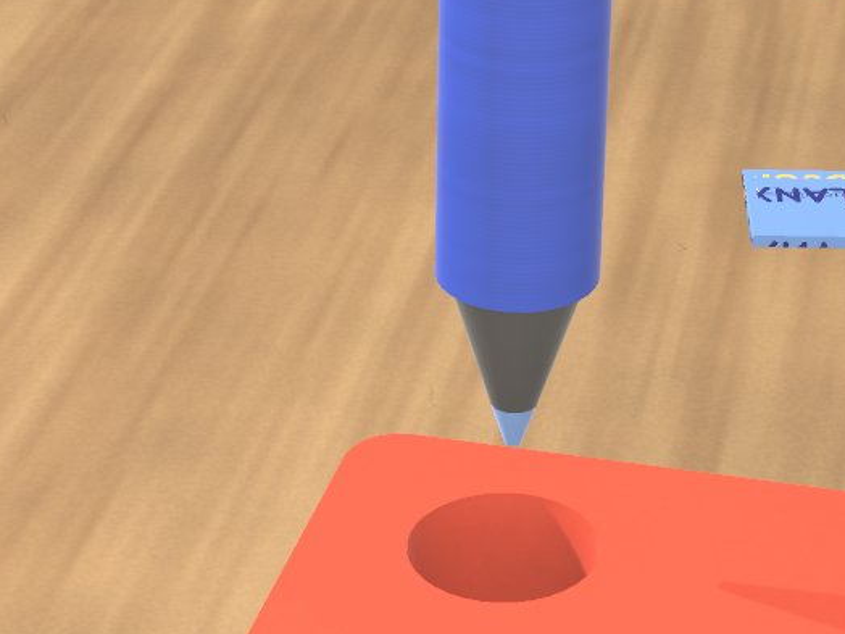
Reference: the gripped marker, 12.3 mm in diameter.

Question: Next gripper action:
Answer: It's lined up and straight, so slide it straight in.
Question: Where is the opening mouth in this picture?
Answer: x=504, y=546
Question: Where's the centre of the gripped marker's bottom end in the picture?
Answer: x=512, y=442
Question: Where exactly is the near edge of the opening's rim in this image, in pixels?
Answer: x=502, y=602
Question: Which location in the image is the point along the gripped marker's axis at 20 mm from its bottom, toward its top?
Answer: x=519, y=211
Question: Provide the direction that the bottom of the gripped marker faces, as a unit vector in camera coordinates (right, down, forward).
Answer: [-0.07, 0.90, 0.43]
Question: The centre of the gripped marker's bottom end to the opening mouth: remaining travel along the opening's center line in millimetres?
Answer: 9.0 mm
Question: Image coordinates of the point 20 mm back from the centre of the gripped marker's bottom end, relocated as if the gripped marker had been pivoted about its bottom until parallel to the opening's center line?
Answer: x=517, y=212
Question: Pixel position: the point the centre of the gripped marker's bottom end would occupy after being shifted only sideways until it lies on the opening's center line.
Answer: x=506, y=448
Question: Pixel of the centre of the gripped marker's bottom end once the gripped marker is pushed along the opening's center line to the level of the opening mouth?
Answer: x=510, y=539
